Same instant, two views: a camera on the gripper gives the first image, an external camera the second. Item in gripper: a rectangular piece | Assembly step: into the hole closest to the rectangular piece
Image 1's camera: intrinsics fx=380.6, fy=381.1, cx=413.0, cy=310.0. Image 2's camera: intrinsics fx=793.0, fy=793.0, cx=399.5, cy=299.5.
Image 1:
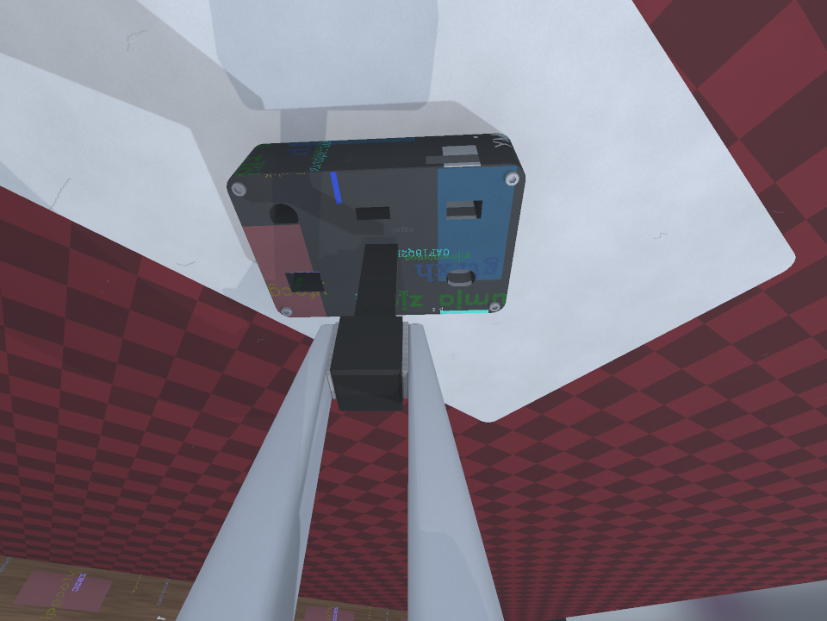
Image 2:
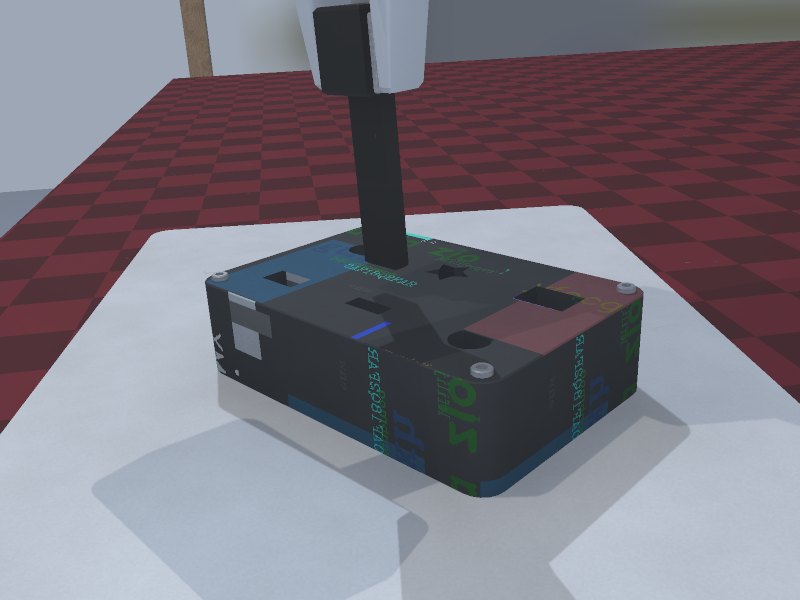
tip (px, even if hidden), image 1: (382, 248)
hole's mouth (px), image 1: (373, 213)
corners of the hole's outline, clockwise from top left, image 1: (355, 207), (389, 206), (390, 219), (357, 220)
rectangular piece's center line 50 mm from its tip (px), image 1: (373, 336)
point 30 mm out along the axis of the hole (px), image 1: (364, 257)
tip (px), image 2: (386, 264)
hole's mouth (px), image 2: (368, 305)
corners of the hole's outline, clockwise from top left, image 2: (344, 303), (358, 297), (392, 308), (378, 314)
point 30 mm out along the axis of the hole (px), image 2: (361, 203)
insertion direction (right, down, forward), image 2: [0.04, 0.93, 0.37]
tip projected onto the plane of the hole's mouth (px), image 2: (388, 291)
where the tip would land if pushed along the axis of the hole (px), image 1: (383, 236)

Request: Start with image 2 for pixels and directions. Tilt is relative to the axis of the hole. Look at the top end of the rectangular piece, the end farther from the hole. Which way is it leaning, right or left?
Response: Left

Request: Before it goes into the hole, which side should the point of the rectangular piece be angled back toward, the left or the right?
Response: It should be angled back toward the left.

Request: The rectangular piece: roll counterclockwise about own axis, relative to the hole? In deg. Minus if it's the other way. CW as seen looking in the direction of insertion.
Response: -3

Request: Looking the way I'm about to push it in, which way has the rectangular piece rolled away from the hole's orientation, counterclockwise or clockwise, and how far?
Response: Clockwise, 3°.

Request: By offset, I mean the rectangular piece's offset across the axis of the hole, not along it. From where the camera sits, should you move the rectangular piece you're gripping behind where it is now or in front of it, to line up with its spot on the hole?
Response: In front

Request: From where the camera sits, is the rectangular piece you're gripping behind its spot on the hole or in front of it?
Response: Behind
